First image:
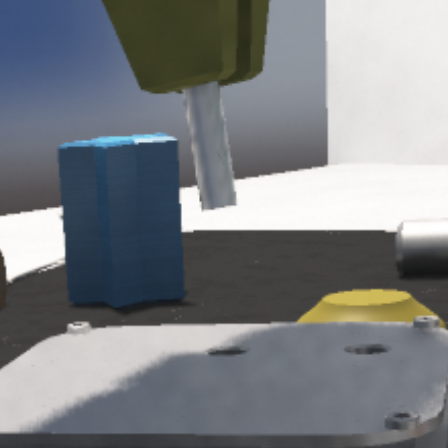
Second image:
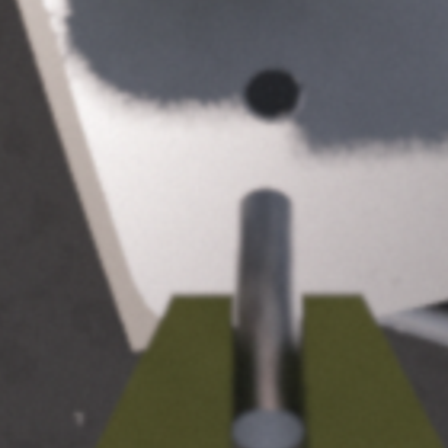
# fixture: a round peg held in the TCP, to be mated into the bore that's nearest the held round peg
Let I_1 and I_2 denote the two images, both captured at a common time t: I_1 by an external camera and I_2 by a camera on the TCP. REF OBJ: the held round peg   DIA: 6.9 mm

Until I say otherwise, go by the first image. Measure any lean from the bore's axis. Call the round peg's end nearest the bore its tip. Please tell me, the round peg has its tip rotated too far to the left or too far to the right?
Too far to the right.

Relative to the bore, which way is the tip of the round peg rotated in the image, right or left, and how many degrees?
Right, 7 degrees

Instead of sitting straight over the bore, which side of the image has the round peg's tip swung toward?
Right

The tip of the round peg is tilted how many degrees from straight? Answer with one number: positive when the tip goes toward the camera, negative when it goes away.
+7°

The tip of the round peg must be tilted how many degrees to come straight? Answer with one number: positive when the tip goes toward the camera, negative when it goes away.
-7°

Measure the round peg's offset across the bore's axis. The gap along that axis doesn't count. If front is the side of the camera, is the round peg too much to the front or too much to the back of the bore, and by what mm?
Too much to the back, 3.4 mm.

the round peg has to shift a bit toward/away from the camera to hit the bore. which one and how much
toward, 3.4 mm

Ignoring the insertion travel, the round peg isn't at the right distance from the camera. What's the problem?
It's too far from the camera.
